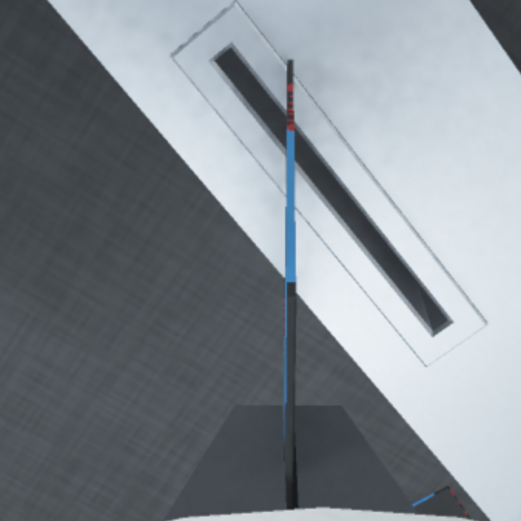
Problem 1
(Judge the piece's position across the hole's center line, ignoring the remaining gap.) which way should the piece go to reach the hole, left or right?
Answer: right
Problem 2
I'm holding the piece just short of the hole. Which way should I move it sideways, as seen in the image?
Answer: Right.
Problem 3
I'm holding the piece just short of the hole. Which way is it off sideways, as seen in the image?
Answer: Left.
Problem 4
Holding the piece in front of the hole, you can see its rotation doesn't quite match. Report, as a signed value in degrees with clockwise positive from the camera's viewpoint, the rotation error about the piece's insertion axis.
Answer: +38.6 degrees
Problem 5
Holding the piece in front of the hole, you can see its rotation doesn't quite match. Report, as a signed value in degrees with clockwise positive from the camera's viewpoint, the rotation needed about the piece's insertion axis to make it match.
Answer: -38.6 degrees
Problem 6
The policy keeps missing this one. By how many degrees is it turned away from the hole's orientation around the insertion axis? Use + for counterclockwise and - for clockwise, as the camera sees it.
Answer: -38.6°
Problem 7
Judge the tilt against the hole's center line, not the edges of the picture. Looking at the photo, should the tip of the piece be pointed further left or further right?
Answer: It should be pointed further left.
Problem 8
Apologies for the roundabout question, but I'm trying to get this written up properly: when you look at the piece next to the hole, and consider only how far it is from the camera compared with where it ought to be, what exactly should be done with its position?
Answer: Move it closer to the camera
